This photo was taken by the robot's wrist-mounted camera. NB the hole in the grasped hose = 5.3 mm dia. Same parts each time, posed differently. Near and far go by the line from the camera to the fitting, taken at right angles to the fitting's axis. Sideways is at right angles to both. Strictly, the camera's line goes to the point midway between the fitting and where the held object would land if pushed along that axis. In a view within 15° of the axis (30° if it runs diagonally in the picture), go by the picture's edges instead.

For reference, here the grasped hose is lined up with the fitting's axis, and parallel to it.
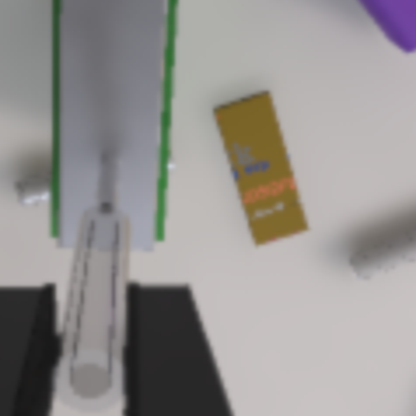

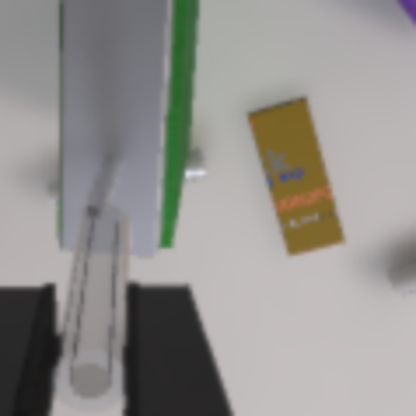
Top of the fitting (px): [92, 211]
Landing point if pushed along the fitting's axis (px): [108, 216]
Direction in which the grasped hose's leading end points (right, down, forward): [-0.02, -0.38, 0.92]
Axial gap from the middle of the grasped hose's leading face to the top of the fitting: 5.5 mm

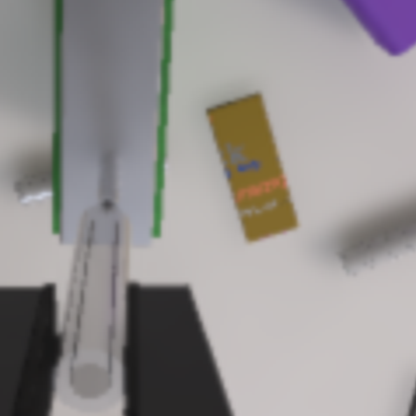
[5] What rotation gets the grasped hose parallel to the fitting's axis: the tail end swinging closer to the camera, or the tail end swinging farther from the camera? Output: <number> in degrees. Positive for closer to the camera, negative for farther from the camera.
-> 0
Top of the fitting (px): [107, 205]
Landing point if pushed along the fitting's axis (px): [106, 192]
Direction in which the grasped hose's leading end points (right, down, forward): [-0.02, -0.38, 0.92]
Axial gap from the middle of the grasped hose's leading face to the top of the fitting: 19.2 mm

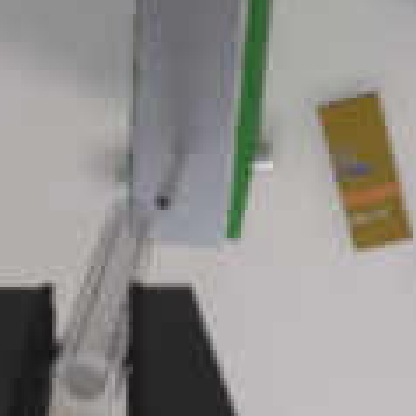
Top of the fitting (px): [162, 202]
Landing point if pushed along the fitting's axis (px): [142, 201]
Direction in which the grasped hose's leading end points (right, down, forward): [0.09, -0.41, 0.91]
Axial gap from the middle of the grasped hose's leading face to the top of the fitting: 10.2 mm

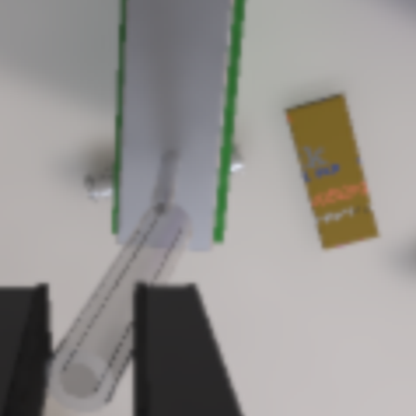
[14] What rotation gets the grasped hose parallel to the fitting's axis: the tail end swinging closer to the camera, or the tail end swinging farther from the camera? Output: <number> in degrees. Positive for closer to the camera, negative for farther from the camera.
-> 2
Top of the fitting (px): [160, 208]
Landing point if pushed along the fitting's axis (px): [171, 204]
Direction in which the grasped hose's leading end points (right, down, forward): [0.22, -0.39, 0.90]
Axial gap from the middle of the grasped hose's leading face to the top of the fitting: 11.3 mm
